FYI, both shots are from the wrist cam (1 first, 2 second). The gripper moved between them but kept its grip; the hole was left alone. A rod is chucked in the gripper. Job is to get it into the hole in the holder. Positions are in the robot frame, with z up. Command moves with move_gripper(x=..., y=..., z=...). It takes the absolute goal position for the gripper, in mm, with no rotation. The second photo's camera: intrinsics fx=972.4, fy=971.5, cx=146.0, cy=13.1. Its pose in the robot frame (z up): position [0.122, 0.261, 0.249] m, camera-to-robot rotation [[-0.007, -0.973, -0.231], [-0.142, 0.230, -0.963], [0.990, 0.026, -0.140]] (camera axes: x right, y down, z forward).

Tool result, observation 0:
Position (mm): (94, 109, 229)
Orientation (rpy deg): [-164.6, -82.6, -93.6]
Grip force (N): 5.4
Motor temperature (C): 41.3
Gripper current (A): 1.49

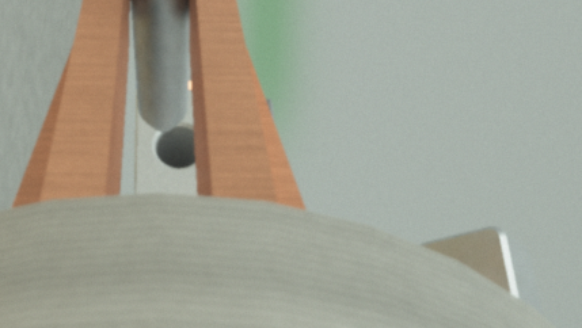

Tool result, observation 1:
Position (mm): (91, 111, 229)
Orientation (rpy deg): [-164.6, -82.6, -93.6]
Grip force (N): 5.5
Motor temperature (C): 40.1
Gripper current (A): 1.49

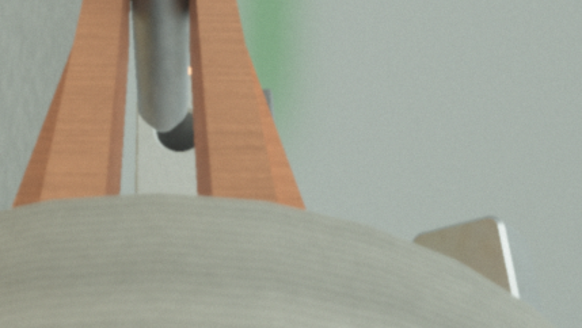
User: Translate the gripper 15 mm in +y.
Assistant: move_gripper(x=91, y=126, z=229)
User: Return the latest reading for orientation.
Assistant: [-164.6, -82.6, -93.6]
